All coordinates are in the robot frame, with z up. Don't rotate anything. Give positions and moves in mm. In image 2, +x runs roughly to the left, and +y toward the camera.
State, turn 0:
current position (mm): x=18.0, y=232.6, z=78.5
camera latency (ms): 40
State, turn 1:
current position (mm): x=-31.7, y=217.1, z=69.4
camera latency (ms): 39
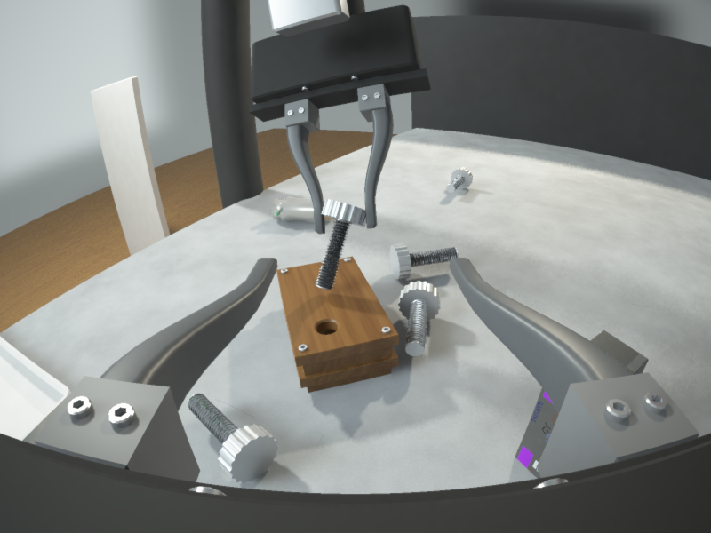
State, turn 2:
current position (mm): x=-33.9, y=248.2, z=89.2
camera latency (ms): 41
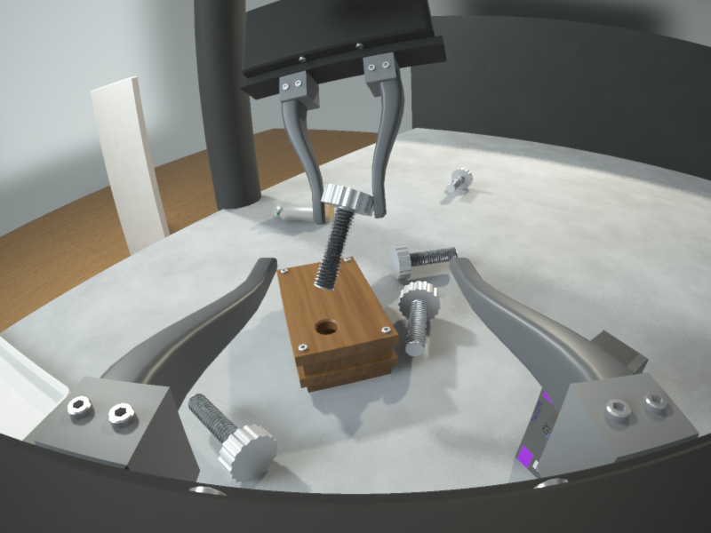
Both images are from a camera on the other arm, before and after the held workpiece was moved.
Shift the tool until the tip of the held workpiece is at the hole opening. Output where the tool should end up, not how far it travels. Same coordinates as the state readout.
x=-33.2, y=249.9, z=63.8
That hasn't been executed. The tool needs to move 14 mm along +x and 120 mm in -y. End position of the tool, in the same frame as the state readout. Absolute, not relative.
x=-19.9, y=128.2, z=89.2
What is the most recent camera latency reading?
41 ms
